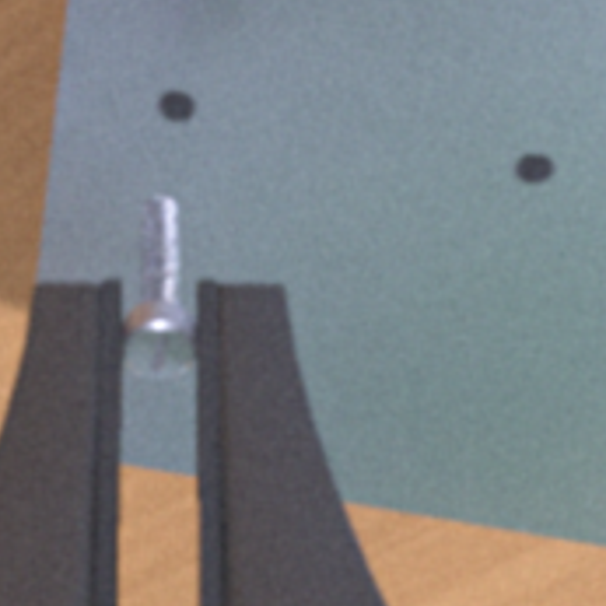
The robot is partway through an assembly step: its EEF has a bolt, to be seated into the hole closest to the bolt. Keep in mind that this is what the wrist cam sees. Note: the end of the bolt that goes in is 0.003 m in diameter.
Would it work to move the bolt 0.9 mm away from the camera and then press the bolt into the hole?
No. That move goes the wrong way. Swing the bolt's tail end 5.7 degrees left and 7.9 degrees away from the camera, pivoting on its leading end. Move the bolt 0.9 mm toward the camera. Then push it straight in.
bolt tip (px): (159, 208)
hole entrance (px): (176, 106)
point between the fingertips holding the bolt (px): (159, 305)
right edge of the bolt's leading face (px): (177, 210)
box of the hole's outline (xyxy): [156, 90, 196, 122]
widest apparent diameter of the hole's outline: 41 px
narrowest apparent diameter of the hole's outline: 31 px
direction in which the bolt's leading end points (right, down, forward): [-0.01, -0.61, 0.79]
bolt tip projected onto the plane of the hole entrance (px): (176, 114)
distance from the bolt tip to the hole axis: 0.9 mm
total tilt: 9.7 degrees
